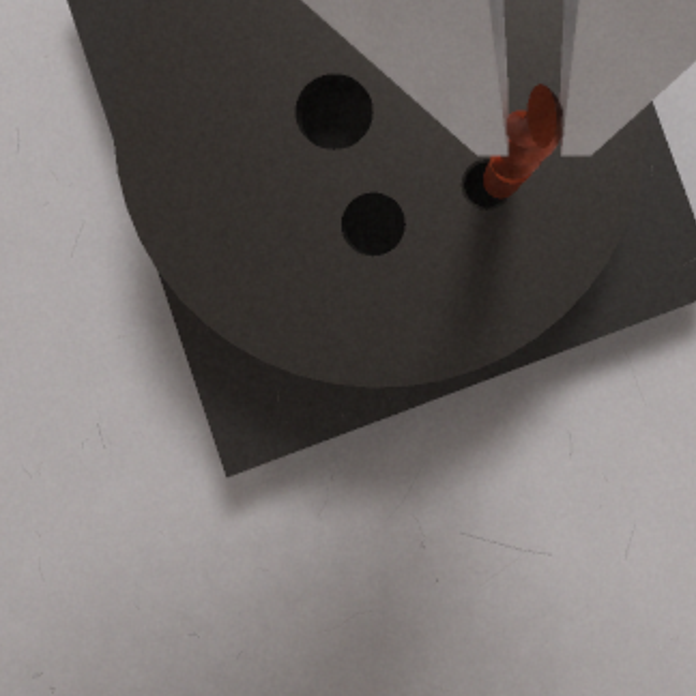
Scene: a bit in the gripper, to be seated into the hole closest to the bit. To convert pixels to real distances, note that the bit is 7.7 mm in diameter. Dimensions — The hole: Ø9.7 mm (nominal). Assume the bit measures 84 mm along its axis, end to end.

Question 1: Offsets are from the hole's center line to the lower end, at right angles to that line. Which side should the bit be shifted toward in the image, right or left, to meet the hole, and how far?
Left, 2.9 mm
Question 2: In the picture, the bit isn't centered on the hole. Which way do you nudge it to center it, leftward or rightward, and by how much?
Leftward, 2.9 mm
